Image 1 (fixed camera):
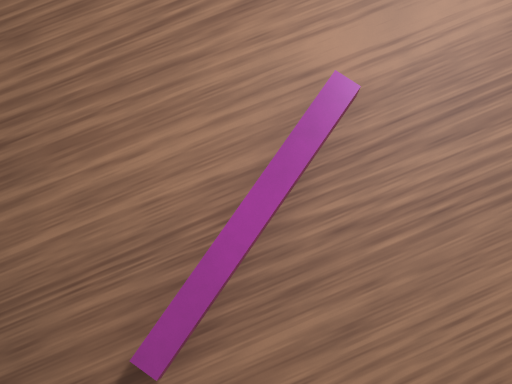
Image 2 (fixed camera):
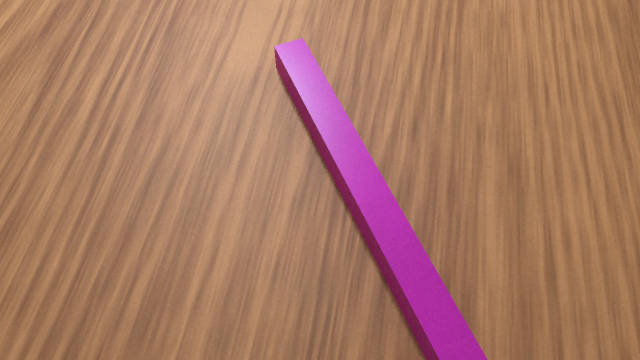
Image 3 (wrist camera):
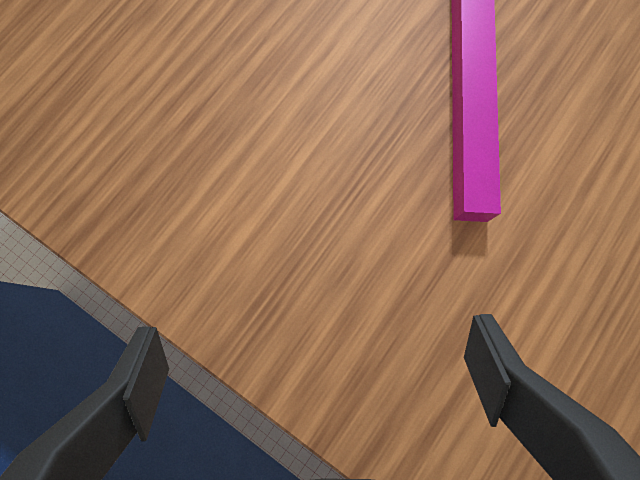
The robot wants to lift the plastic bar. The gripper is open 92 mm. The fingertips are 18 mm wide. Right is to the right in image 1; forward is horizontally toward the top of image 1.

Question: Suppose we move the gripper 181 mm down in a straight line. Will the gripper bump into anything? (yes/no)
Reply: yes
